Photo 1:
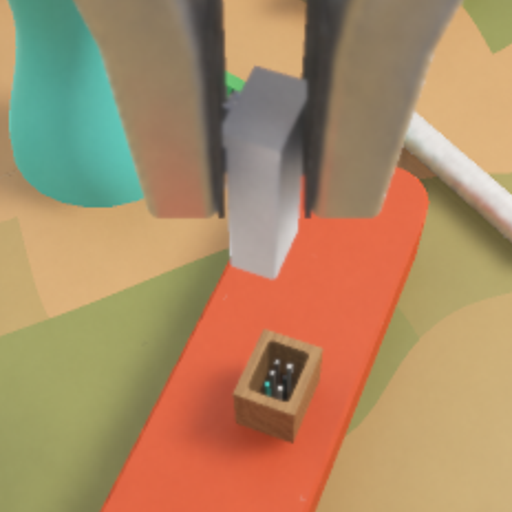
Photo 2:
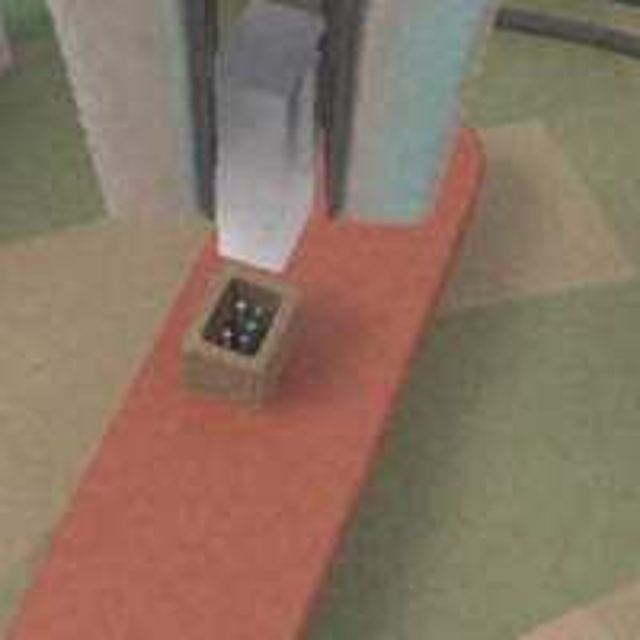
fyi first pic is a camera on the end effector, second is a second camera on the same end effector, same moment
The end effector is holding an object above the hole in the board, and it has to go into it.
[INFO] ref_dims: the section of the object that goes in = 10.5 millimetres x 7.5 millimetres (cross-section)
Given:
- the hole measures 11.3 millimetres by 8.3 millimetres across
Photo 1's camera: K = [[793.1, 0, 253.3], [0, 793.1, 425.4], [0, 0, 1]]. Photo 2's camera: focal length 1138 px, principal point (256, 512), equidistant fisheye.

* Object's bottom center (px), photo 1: (264, 247)
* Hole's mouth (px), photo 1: (278, 370)
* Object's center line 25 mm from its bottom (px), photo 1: (266, 126)
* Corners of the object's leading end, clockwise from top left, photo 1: (254, 214), (298, 229), (274, 281), (228, 266)
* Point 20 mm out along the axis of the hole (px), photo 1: (279, 309)
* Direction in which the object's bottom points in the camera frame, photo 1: [0.00, 0.40, 0.92]
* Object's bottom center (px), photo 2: (266, 230)
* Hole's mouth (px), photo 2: (242, 316)
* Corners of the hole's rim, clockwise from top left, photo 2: (230, 275), (286, 294), (255, 359), (198, 339)
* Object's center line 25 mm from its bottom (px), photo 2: (268, 70)
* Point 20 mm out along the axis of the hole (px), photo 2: (245, 229)
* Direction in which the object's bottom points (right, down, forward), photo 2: [0.00, 0.40, 0.92]
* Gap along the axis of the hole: 28.1 mm
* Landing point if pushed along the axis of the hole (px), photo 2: (259, 354)
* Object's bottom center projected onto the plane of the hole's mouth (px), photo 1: (265, 343)
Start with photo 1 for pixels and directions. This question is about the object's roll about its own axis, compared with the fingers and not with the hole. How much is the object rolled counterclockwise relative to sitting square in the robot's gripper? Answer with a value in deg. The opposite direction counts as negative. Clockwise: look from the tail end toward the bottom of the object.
-22
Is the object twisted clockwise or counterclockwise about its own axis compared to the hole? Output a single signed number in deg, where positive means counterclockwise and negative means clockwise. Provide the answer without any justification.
+1
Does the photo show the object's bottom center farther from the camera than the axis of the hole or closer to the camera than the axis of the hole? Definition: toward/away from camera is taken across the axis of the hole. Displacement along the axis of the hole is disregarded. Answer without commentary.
Farther
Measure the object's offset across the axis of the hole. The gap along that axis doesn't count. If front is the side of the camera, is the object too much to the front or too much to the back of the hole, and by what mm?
Too much to the back, 6.0 mm.
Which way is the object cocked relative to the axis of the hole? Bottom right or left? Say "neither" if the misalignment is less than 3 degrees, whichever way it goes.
neither
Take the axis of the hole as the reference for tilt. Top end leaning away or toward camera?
toward
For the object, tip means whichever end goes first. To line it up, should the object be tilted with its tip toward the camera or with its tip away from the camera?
Tilt it 2° with its tip toward the camera.
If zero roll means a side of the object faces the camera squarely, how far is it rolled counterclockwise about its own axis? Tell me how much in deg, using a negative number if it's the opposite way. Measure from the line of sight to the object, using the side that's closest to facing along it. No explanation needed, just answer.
-20
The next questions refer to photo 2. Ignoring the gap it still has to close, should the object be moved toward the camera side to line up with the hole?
No
